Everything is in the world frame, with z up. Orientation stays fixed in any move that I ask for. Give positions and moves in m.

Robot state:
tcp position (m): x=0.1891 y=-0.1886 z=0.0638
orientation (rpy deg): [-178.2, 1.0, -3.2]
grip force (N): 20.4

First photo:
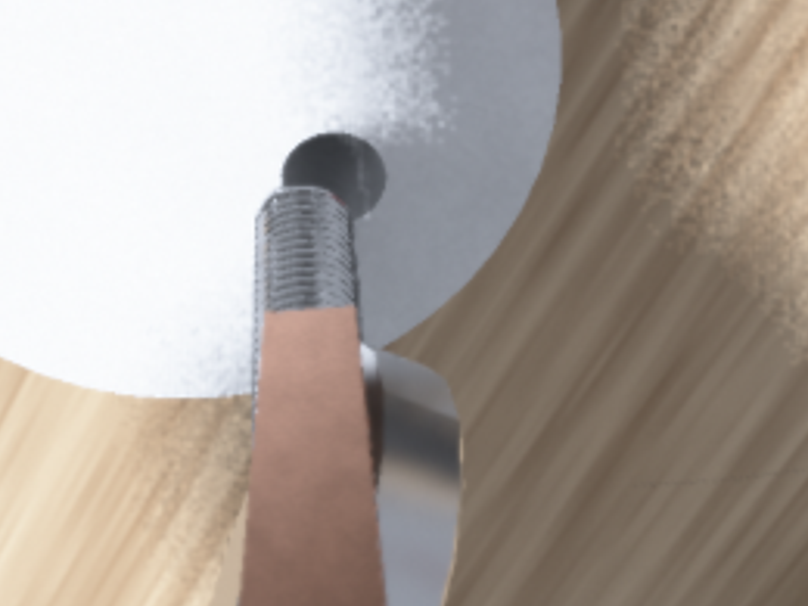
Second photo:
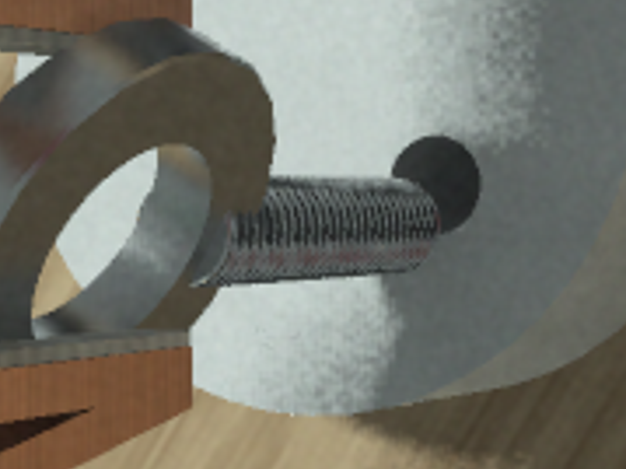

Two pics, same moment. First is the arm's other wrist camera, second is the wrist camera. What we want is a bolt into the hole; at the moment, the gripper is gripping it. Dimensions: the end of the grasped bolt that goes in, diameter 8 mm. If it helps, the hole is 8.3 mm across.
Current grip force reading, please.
20.4 N
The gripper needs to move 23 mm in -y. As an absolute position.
x=0.1891 y=-0.2116 z=0.0638
